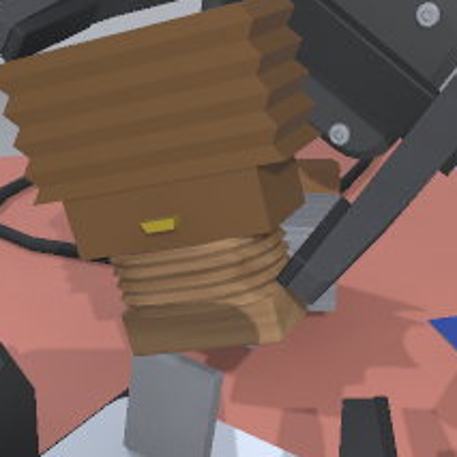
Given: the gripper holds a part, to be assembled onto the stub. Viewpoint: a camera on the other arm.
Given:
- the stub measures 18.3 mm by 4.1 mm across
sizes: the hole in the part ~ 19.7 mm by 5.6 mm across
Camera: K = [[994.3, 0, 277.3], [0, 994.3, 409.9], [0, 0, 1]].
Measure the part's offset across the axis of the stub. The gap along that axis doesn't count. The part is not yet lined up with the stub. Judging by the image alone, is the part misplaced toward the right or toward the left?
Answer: Toward the right

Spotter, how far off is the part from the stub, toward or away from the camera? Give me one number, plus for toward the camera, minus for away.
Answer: +6 mm

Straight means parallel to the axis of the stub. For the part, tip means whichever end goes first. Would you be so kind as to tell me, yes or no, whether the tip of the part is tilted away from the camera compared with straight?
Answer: No

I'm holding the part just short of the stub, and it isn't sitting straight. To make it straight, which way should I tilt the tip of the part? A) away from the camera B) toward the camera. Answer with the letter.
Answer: A

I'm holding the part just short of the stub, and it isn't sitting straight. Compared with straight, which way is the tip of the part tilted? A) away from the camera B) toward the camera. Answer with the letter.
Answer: B

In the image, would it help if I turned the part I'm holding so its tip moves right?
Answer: No

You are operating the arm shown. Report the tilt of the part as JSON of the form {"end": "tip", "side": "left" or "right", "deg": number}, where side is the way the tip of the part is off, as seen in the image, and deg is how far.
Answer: {"end": "tip", "side": "right", "deg": 23}
